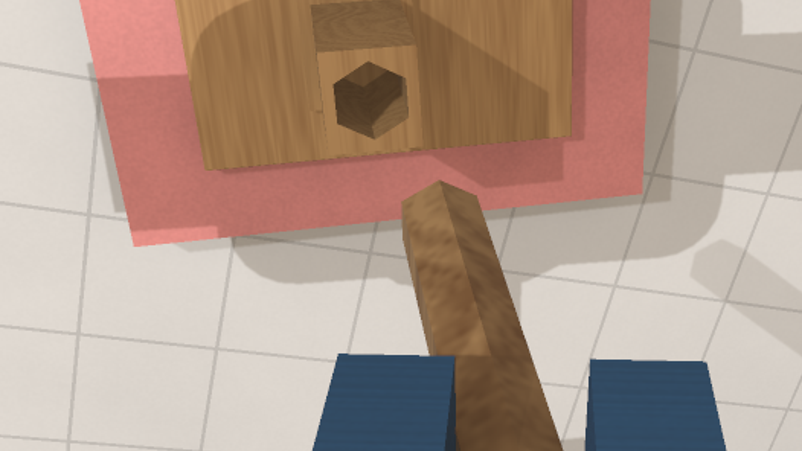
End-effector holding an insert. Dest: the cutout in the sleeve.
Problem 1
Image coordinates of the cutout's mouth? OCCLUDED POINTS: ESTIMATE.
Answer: [371, 101]

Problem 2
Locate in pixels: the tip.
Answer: [439, 215]

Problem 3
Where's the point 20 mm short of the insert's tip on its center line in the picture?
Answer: [465, 308]

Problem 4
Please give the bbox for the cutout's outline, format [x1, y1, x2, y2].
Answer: [333, 63, 408, 137]

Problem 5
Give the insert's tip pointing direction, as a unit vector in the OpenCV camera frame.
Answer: [-0.21, -0.59, 0.78]

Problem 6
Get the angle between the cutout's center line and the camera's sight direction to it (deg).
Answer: 21

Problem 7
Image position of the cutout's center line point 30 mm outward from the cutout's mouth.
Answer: [392, 189]

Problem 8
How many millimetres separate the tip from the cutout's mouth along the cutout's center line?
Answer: 25.0 mm

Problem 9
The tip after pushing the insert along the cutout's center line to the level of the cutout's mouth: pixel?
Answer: [416, 140]

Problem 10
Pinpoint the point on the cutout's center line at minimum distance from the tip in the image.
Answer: [388, 172]

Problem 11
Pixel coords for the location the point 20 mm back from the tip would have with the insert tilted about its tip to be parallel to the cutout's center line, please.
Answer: [462, 293]

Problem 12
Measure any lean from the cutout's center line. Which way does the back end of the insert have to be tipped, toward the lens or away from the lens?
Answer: Toward the lens

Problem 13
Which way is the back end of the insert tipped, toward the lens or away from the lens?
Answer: Away from the lens

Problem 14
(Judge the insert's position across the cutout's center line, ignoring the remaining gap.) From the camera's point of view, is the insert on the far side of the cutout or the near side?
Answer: The far side

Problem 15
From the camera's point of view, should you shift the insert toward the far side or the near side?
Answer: The near side

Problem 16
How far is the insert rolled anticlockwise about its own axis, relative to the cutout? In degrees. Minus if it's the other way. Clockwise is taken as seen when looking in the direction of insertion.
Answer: -2

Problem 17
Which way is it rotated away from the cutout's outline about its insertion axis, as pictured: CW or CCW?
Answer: CW

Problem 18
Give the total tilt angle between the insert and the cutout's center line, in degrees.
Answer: 6
